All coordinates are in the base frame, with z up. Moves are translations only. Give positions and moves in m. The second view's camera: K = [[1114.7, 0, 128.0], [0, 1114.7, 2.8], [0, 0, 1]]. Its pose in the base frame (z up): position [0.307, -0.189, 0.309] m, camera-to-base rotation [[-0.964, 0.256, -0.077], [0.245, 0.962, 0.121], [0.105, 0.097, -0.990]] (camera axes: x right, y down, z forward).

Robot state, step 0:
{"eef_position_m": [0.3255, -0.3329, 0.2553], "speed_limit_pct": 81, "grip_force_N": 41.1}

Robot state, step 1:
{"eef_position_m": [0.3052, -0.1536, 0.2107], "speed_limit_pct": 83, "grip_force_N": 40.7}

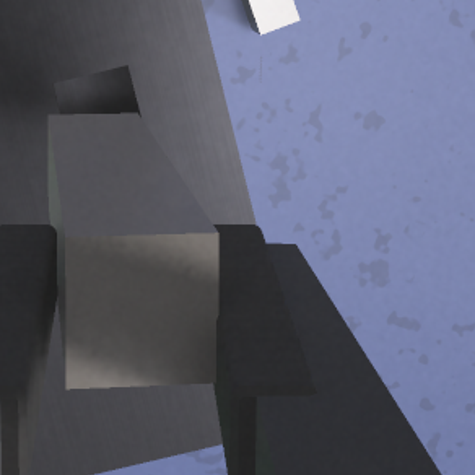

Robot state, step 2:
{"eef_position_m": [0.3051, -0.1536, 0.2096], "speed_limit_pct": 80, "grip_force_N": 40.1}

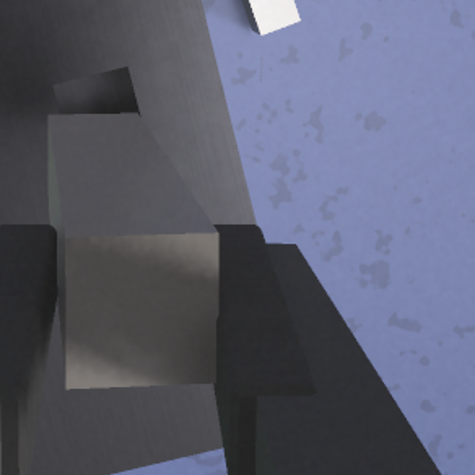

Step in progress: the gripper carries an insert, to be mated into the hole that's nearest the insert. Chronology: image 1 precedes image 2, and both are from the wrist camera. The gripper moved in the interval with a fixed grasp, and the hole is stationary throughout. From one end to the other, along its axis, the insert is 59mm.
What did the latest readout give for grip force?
40.1 N

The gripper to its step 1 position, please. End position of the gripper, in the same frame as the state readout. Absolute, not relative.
[0.3052, -0.1536, 0.2107]

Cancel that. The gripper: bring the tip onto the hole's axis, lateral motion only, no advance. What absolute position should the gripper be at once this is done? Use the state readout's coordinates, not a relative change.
[0.3051, -0.1536, 0.2096]

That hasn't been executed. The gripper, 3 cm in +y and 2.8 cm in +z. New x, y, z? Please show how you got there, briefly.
Now at [0.3051, -0.1536, 0.2096]
Move by [0.0000, 0.0300, 0.0280]
x: 0.3051 + 0.0000 = 0.3051
y: -0.1536 + 0.0300 = -0.1236
z: 0.2096 + 0.0280 = 0.2376
=> [0.3051, -0.1236, 0.2376]
